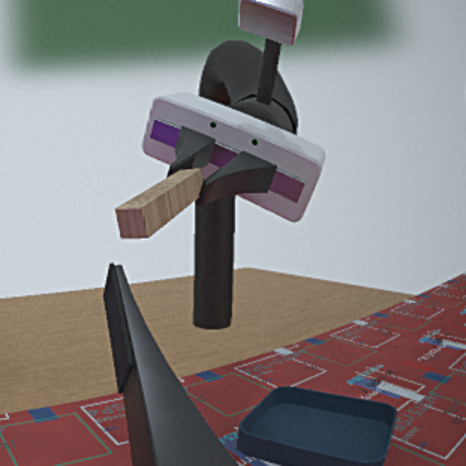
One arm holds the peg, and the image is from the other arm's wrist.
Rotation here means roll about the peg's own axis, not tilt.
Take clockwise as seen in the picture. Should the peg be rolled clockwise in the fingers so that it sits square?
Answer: yes
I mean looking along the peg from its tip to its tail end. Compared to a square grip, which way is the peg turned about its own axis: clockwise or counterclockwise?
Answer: counterclockwise
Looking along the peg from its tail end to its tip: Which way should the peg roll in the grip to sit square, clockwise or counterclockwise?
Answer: counterclockwise
